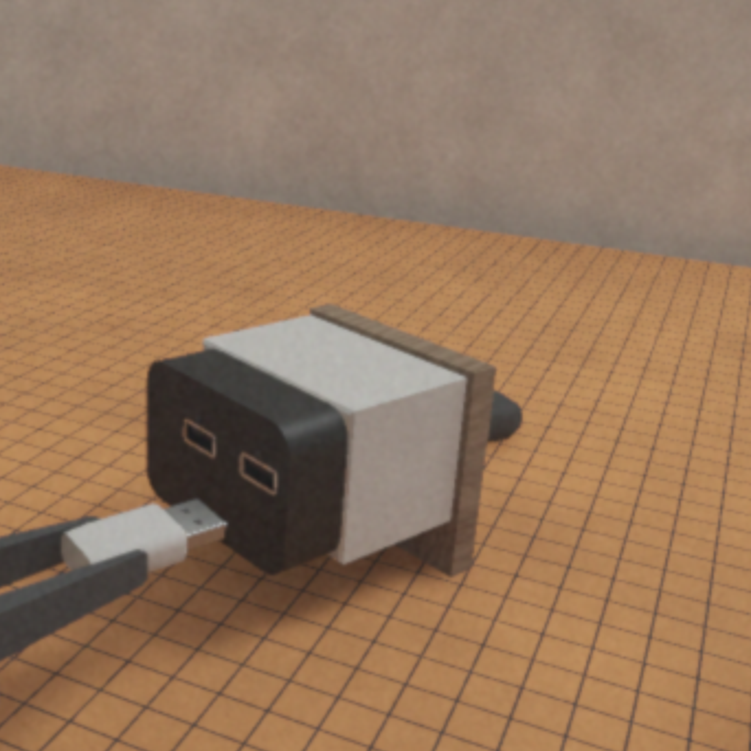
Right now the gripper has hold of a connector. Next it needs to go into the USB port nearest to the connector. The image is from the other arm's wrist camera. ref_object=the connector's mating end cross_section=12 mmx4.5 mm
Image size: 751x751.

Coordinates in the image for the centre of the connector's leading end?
[210, 518]
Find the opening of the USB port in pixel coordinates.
[258, 473]
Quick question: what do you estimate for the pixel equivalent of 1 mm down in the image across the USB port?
4.1
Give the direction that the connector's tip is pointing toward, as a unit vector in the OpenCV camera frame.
[0.81, -0.17, 0.56]
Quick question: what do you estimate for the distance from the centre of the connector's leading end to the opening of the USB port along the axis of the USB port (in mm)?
14.1 mm
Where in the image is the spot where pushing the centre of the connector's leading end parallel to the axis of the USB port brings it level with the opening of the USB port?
[256, 502]
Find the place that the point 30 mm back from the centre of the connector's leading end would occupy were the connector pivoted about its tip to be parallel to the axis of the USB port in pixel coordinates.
[103, 554]
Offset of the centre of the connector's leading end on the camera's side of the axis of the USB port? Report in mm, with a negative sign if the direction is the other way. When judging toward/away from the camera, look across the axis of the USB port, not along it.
-4.8
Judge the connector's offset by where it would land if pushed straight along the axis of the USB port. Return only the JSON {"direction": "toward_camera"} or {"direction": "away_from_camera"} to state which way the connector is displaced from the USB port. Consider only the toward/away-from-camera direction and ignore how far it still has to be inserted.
{"direction": "away_from_camera"}
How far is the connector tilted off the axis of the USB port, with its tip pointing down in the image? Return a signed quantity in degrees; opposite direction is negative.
+1
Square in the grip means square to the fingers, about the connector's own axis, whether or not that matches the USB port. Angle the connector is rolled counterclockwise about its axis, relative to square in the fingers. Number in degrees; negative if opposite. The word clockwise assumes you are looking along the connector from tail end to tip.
-6
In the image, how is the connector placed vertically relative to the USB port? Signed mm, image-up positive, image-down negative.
-6.7 mm
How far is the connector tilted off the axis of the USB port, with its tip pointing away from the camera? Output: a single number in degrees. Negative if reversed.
-1
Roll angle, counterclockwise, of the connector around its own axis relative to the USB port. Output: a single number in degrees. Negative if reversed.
-6
